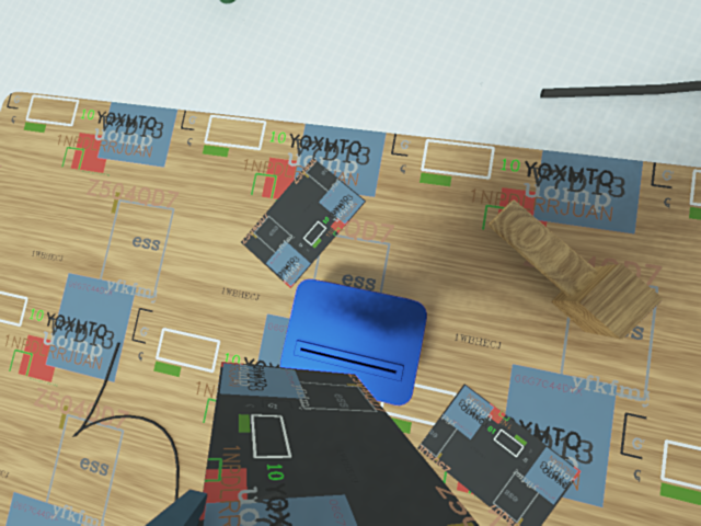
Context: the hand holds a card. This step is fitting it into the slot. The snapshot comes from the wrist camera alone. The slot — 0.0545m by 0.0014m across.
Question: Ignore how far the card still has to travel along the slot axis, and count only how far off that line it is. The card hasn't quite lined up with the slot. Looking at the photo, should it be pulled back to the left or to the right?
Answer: It should be pulled back to the right.
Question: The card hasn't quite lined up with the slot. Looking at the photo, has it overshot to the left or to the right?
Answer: It has overshot to the left.
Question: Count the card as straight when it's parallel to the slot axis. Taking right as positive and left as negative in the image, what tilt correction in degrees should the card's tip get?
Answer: 27°
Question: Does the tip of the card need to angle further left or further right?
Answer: Further right
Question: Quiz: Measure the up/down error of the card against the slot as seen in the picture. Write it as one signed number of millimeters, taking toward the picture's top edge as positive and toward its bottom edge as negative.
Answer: +7.3 mm
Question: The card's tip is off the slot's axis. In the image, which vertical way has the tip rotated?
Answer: Up
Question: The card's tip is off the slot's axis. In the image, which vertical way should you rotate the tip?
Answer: Down
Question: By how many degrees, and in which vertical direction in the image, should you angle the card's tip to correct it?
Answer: 10° down
